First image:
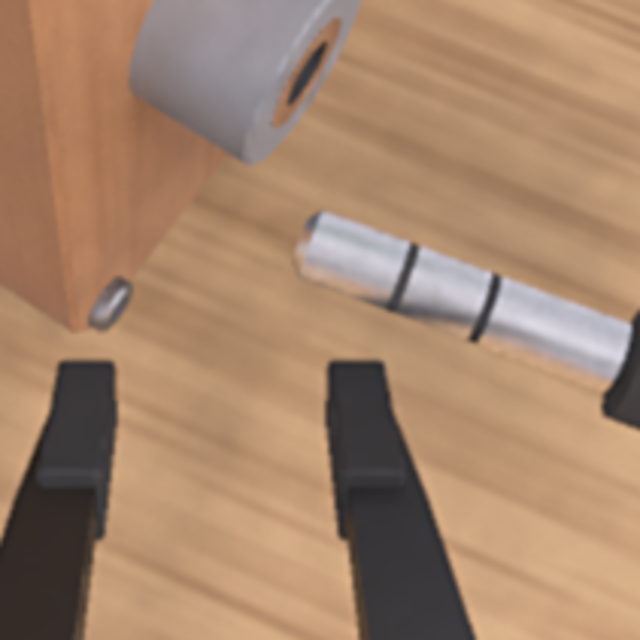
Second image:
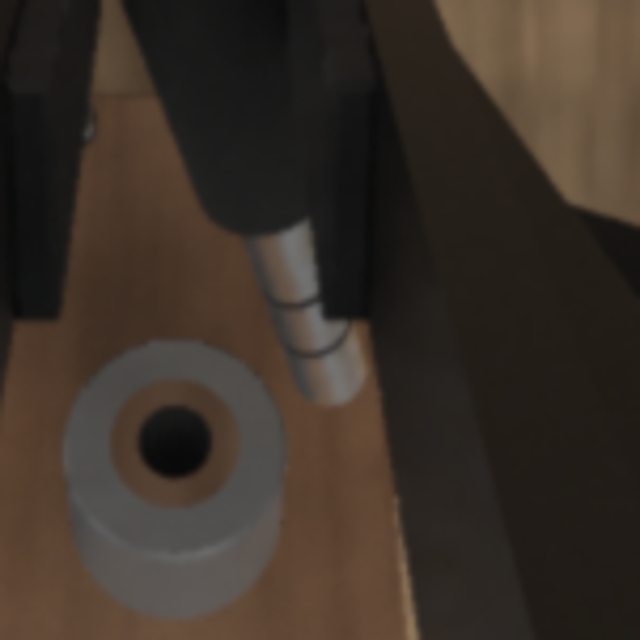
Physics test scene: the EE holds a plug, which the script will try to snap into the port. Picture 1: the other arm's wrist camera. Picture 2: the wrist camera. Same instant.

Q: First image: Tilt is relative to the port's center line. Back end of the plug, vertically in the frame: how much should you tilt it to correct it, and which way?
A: 11°, down
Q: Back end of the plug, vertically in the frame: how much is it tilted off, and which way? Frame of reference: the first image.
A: 11°, up
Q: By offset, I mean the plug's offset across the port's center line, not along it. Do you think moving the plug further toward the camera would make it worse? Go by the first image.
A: Yes
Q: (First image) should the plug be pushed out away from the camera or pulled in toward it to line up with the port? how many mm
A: pushed out away from the camera, 4.5 mm
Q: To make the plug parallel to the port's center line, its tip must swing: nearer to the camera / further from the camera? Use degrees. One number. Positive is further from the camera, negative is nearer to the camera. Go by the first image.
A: +7
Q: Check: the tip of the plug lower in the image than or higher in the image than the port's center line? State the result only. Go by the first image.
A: Lower
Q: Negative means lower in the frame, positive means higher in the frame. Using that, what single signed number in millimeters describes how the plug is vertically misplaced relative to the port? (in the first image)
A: -13.0 mm
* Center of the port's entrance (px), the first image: (306, 73)
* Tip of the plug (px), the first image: (300, 240)
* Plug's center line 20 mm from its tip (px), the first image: (516, 320)
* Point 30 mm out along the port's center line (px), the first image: (595, 245)
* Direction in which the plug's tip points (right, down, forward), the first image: [-0.93, -0.35, 0.07]
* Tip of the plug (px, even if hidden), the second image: (331, 376)
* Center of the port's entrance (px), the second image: (175, 441)
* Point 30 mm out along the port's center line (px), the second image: (171, 258)
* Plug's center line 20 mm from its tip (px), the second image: (288, 248)
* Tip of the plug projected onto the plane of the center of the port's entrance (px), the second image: (326, 421)
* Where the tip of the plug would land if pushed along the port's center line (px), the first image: (223, 192)
